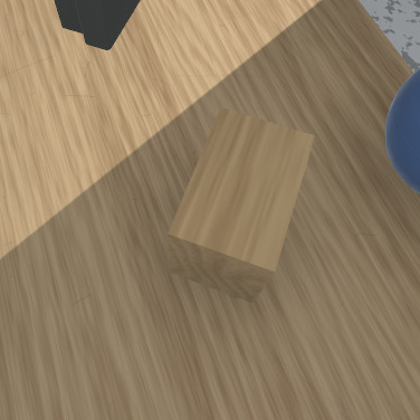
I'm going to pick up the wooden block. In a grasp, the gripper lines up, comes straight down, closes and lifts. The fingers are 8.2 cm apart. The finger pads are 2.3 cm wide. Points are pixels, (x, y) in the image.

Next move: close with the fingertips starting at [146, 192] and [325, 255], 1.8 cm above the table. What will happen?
It's held firmly, and lifts cleanly.
